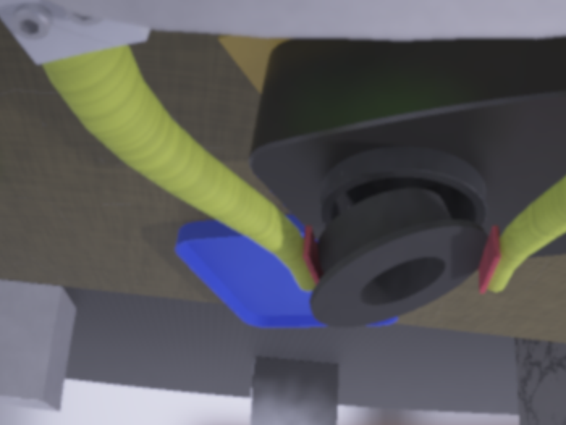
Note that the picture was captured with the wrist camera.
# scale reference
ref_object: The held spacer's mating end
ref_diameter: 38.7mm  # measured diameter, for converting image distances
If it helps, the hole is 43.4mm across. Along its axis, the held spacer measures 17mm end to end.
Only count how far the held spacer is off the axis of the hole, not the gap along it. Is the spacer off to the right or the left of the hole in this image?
The left

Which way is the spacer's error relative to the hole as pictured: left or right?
Left

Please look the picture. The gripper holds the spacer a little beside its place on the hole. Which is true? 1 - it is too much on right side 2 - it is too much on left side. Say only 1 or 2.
2

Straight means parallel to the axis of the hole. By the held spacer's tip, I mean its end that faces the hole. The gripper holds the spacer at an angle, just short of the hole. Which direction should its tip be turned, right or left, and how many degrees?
Right, 22 degrees

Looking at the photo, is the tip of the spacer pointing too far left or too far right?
It's pointing too far left.

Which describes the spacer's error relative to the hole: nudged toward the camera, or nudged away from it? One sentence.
It's nudged toward the camera.
